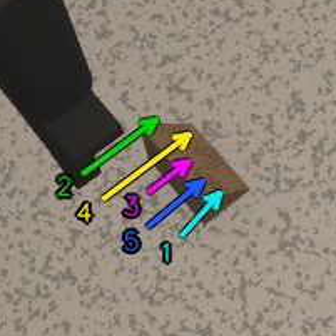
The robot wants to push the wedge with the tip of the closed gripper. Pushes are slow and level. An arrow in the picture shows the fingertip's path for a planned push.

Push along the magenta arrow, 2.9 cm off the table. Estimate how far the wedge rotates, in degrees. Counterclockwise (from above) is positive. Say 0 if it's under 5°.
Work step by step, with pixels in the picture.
The push goes from [149, 191] to [188, 161].
In the picture, it goes mostly right.
The center of mass is at [191, 169]. Projected to the push's height, it's at [190, 160].
The push's line passes through the center of mass.
Pushing right, through the center of mass, slides it with almost no turn.
Answer: 0
